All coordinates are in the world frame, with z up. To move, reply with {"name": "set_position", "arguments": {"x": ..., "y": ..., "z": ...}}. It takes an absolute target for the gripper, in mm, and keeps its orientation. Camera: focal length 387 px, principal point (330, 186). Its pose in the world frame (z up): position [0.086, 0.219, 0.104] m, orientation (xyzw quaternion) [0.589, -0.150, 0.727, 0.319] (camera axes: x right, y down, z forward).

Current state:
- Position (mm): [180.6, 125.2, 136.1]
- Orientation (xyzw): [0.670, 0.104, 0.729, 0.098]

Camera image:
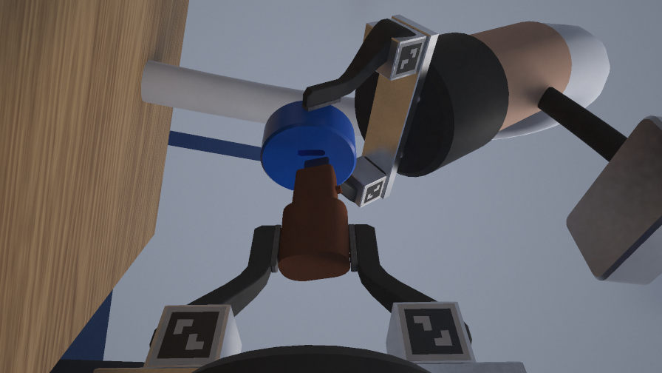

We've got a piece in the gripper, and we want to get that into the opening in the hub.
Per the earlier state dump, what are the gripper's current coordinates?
[180.6, 125.2, 136.1]
